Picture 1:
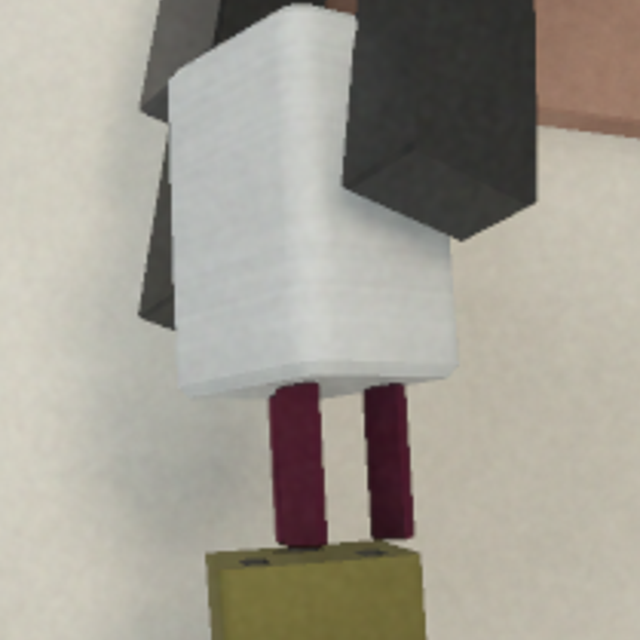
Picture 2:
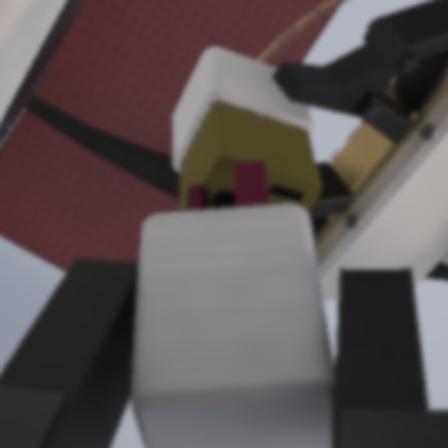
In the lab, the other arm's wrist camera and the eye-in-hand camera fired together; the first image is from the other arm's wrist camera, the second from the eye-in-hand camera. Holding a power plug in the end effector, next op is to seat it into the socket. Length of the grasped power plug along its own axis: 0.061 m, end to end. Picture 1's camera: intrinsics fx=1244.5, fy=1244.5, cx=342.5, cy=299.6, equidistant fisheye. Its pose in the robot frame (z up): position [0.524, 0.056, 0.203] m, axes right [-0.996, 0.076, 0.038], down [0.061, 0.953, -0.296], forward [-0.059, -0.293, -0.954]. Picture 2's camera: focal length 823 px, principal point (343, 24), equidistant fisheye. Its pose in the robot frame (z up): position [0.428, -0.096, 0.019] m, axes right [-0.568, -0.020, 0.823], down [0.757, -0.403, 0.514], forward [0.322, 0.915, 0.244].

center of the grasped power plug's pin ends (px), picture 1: (323, 543)
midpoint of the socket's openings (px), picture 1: (306, 553)
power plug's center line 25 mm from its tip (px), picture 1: (312, 334)
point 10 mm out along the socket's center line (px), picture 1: (300, 465)
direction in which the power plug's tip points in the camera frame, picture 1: [0.06, 0.99, -0.16]
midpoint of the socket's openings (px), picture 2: (251, 208)
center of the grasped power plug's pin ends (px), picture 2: (226, 189)
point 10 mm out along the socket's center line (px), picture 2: (255, 241)
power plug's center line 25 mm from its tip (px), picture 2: (230, 276)
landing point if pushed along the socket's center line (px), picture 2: (226, 188)
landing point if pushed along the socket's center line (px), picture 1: (324, 547)

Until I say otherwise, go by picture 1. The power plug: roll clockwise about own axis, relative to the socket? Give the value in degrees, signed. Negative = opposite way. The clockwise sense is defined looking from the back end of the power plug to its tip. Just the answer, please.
-28.2

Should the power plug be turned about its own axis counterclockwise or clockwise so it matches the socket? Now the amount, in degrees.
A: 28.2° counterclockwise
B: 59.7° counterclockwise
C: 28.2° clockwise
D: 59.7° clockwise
C

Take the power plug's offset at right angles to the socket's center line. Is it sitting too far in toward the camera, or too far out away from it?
Too far out away from it

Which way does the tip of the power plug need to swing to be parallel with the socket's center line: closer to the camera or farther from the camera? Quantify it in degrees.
2.6° farther

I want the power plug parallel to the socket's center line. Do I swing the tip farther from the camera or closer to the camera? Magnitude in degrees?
2.6° farther

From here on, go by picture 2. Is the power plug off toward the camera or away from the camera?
toward the camera

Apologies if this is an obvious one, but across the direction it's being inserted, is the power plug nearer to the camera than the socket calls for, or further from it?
nearer
